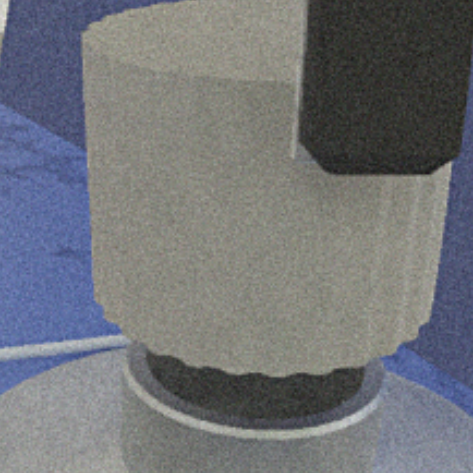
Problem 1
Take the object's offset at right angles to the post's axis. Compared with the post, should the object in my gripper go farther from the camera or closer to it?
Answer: It should go closer to the camera.

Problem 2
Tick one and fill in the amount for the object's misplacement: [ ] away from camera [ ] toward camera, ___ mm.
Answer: Away from camera, 3.4 mm

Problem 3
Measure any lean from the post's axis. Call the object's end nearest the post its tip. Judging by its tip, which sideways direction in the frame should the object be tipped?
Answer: Left

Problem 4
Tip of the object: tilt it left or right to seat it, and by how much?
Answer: Left by 2°

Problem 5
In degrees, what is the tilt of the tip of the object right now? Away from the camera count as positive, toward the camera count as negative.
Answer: +4°

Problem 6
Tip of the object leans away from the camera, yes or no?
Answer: Yes
